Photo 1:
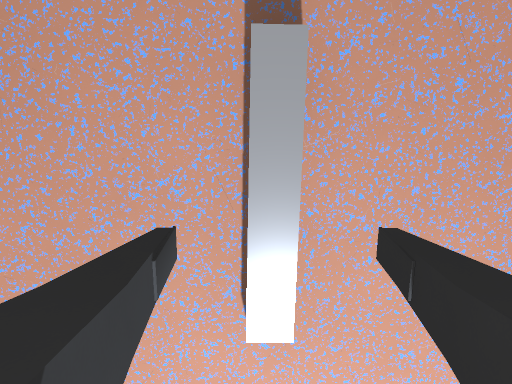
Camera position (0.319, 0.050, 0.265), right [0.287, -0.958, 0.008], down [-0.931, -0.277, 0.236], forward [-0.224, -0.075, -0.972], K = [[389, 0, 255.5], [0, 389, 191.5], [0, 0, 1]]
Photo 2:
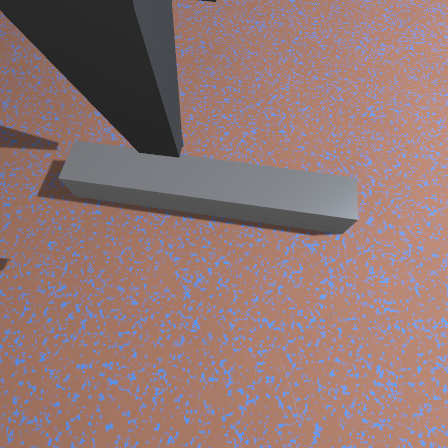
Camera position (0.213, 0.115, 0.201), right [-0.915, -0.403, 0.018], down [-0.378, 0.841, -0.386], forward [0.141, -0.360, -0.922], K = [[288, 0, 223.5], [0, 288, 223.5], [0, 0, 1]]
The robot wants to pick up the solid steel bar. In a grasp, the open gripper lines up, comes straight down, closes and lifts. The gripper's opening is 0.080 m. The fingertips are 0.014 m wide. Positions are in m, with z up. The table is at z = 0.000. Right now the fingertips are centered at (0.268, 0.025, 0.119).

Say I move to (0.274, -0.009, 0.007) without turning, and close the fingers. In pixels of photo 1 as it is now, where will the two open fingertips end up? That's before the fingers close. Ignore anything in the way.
(257, 187) and (374, 188)

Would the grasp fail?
Yes.
